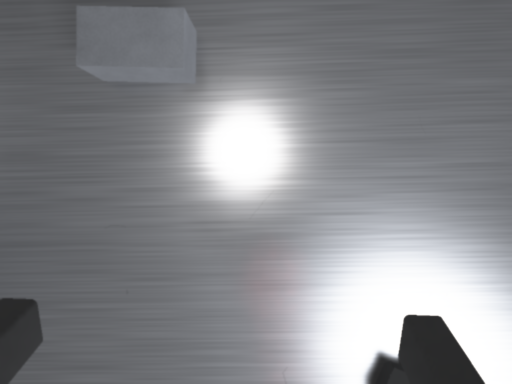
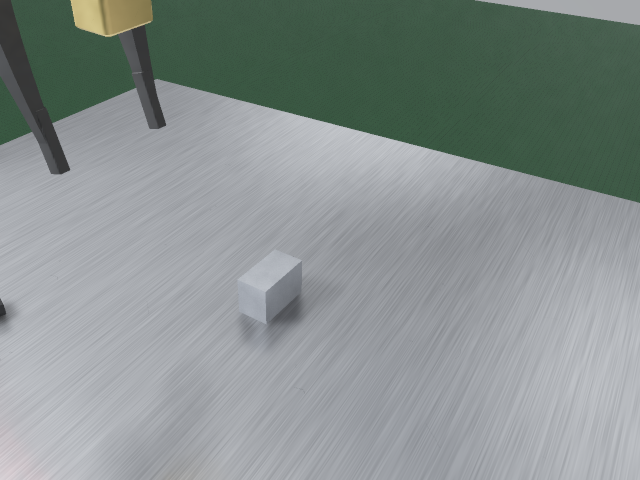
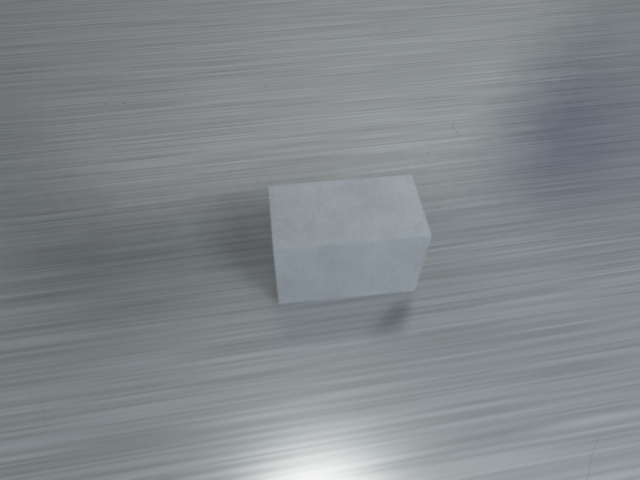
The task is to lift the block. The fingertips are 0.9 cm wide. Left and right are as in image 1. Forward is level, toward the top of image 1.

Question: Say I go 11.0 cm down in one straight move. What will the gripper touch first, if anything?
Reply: Nothing
